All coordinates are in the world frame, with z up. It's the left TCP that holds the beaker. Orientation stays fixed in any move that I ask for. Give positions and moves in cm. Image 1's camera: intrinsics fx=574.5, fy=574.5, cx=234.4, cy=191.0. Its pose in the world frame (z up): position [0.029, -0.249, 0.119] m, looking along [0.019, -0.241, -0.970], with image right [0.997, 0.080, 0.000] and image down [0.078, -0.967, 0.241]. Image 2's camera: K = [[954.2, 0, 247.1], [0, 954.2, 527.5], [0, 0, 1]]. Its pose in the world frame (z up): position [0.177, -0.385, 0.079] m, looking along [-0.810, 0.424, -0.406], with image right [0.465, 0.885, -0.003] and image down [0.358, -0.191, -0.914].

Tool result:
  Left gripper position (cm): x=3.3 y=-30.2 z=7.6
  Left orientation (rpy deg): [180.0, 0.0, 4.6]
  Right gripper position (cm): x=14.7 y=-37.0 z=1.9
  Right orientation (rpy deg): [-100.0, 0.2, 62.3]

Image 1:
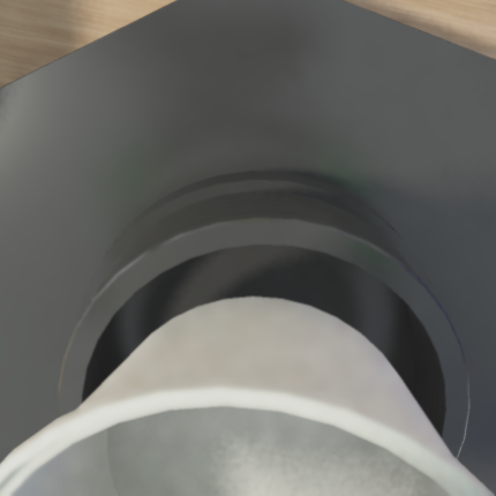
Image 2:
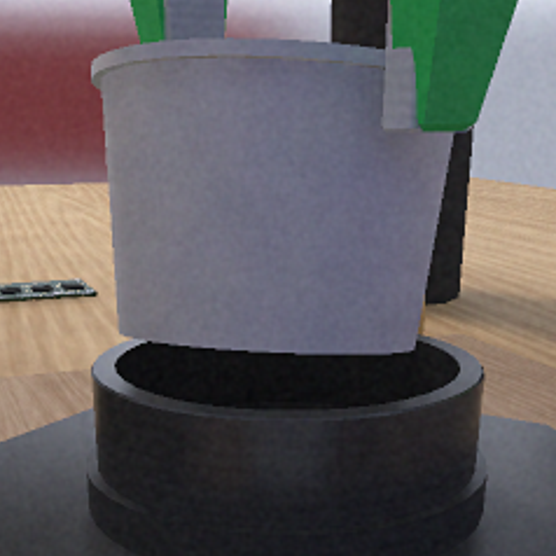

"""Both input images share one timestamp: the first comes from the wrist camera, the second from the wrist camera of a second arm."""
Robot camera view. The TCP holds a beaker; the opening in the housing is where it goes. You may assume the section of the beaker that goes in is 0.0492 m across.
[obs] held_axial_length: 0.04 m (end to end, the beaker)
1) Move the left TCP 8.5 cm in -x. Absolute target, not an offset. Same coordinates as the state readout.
x=-5.2 y=-30.2 z=7.6
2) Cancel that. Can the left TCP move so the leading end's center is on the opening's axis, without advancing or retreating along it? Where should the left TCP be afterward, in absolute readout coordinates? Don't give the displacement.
x=3.4 y=-29.9 z=7.6
